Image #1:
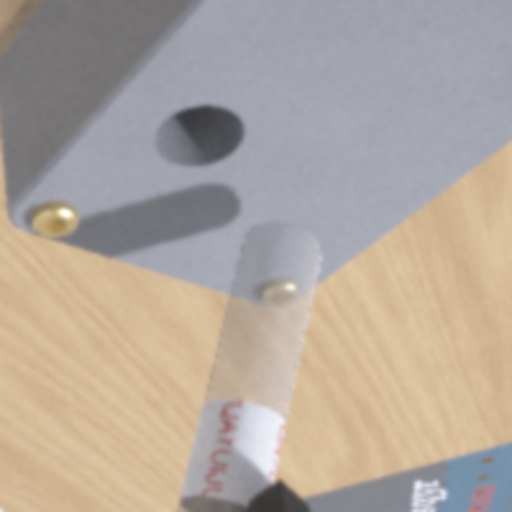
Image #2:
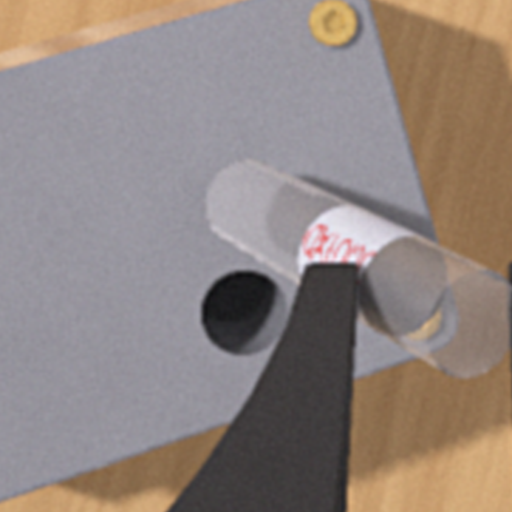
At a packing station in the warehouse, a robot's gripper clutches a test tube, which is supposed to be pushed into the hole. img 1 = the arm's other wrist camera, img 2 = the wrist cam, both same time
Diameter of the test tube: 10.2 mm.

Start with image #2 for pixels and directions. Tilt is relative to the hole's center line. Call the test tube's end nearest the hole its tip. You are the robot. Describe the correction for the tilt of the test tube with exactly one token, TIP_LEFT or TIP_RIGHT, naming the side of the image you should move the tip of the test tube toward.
TIP_RIGHT

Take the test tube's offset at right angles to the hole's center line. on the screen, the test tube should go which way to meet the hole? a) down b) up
a

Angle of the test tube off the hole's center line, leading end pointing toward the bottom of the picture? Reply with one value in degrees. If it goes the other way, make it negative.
-8

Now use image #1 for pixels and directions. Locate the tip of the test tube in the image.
[283, 241]

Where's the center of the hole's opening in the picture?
[199, 137]

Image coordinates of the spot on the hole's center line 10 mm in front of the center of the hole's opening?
[211, 205]

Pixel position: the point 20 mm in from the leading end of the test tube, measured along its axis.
[250, 383]

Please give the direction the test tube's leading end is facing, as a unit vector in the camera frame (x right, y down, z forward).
[0.22, -0.93, 0.30]

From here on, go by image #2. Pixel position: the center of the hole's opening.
[244, 312]

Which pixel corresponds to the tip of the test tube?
[241, 199]

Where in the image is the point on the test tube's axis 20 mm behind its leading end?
[322, 242]

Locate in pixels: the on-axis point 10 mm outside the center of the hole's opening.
[252, 328]

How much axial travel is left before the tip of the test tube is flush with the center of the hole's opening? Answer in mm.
8.2 mm

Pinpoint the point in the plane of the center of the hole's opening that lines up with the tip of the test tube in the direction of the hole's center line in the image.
[235, 192]

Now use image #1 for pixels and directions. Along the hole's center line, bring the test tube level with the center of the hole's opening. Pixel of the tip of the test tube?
[273, 189]

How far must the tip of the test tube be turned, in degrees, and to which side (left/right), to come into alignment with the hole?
21 degrees, left

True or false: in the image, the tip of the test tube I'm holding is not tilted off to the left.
True

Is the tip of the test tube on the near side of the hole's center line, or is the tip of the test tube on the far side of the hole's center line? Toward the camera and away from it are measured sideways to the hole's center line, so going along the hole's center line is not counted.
Far side
